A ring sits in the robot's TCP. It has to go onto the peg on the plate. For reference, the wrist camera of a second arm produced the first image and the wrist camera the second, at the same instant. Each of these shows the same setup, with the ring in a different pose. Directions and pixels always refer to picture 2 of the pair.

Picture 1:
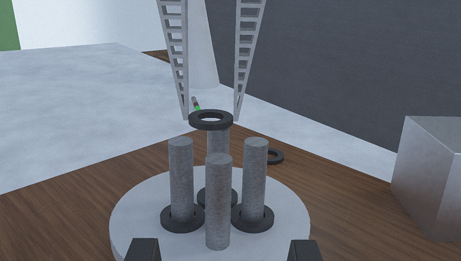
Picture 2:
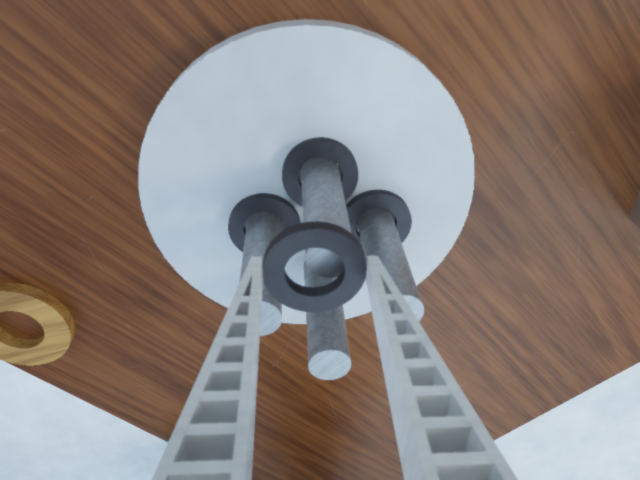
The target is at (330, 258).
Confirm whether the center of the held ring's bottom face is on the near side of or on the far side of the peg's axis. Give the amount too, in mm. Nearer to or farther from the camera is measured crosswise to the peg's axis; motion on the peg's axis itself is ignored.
near side, 1 mm
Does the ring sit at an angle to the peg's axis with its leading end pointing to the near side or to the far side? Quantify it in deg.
0 degrees
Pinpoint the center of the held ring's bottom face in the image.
(314, 264)

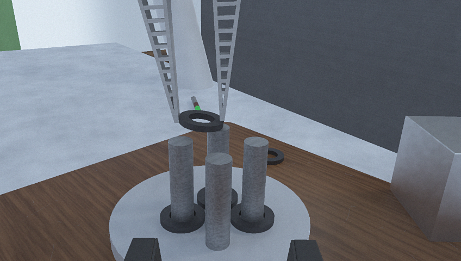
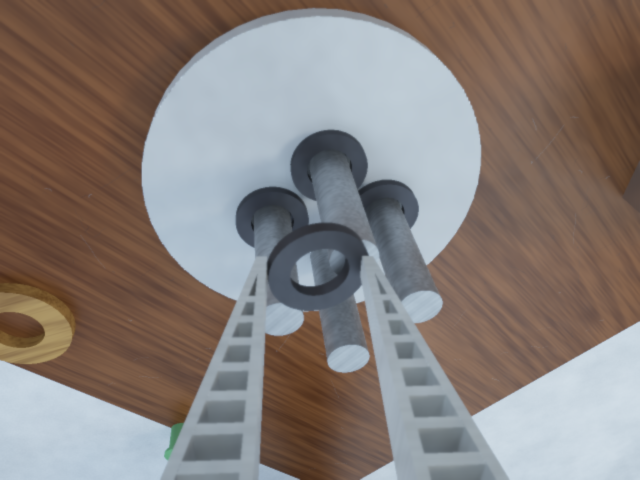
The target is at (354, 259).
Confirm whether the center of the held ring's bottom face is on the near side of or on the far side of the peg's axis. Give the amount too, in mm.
near side, 4 mm
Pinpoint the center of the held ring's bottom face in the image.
(316, 263)

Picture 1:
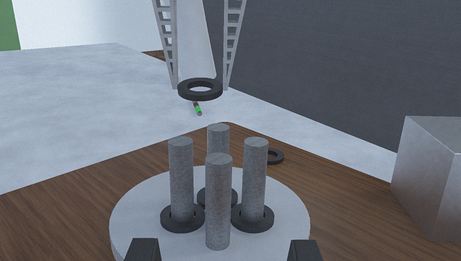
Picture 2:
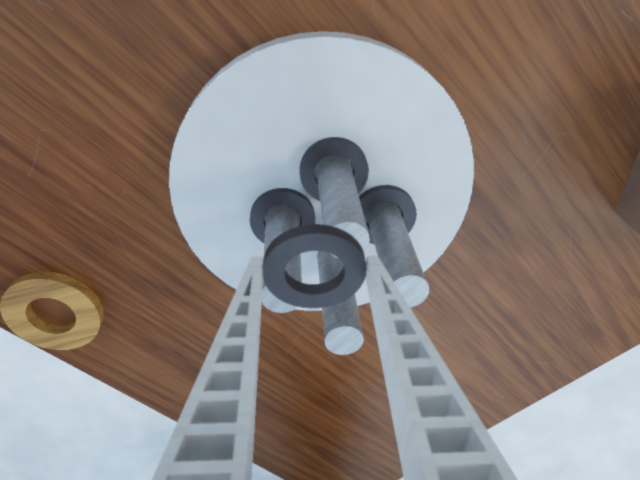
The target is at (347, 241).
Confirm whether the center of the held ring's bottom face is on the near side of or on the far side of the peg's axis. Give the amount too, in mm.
near side, 9 mm
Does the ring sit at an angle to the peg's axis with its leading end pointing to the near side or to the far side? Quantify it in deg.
near side, 8 degrees
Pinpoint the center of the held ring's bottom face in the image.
(314, 263)

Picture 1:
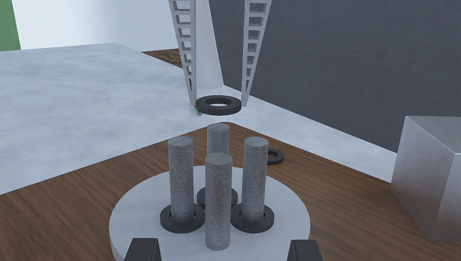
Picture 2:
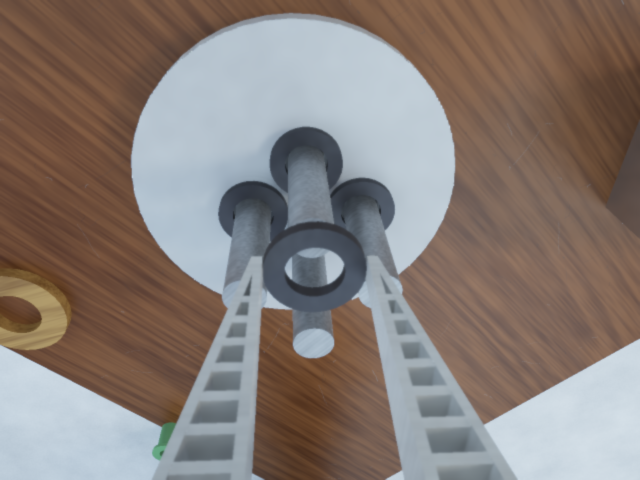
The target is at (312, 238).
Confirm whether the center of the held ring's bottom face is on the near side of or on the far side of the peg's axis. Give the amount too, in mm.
0 mm
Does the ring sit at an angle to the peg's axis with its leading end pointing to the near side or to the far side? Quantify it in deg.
0 degrees
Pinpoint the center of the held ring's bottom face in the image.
(314, 264)

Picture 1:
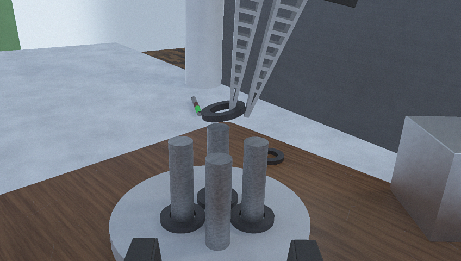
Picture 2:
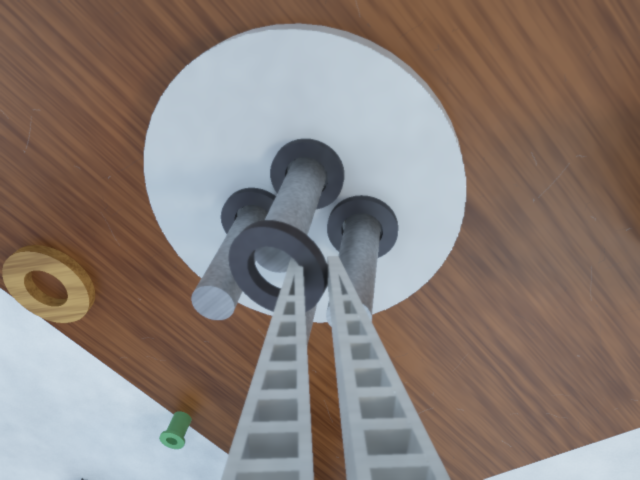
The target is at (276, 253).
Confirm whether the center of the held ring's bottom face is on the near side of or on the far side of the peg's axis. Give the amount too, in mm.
near side, 4 mm
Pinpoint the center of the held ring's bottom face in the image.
(281, 264)
